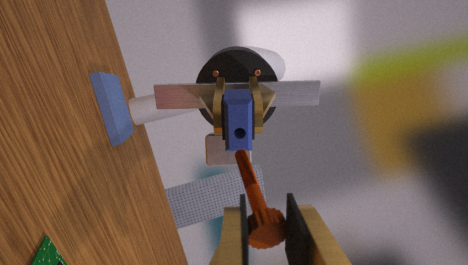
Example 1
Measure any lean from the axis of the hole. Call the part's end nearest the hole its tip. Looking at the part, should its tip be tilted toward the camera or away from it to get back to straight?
away

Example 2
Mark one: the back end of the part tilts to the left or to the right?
right

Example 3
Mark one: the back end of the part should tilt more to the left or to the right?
left

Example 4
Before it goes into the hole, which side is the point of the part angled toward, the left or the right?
It's angled toward the left.
